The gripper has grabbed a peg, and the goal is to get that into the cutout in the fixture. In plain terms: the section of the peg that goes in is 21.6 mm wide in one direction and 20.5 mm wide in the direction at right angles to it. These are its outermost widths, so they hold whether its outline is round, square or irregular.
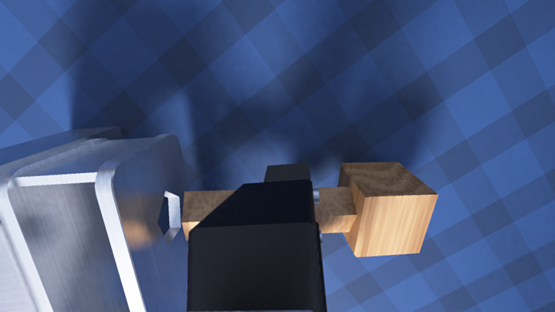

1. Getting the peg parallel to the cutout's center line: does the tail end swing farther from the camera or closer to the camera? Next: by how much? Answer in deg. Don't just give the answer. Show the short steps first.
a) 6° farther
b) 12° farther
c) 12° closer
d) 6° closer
If it were straight, the peg would be seen about 68° from end-on
It's seen about 80° from end-on
Its tail end leans 80 - 68 = 12° farther from the camera, so its tip points closer to the camera
So: c
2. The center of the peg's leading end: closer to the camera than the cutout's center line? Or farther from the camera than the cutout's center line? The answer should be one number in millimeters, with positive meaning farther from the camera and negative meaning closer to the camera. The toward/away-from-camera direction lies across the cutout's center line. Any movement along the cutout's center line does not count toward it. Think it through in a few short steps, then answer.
Tip at (186, 213), cutout at (171, 216)
Gap along the axis ≈ 6.5 mm
Pushed straight in, it lands at (172, 214)
Its miss has a component of 1.3 px farther from the camera
Scale that way ≈ 1.01 px/mm
Offset = 1.3 / 1.01 = 1.3 mm
So: +1.3
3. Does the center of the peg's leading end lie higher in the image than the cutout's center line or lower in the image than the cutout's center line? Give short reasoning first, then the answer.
Tip at (186, 213), cutout at (171, 216)
Gap along the axis ≈ 6.5 mm
Pushed straight in, it lands at (172, 214)
Its miss has a component of 1.8 px up in the image
Scale that way ≈ 2.33 px/mm
Offset = 1.8 / 2.33 = 0.8 mm
So: higher
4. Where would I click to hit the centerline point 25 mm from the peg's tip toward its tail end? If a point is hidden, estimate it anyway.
(244, 211)
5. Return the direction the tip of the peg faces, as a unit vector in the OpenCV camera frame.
[-0.99, 0.01, -0.14]
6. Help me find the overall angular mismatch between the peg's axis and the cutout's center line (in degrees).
12
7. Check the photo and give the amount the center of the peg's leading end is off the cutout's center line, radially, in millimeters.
1.5
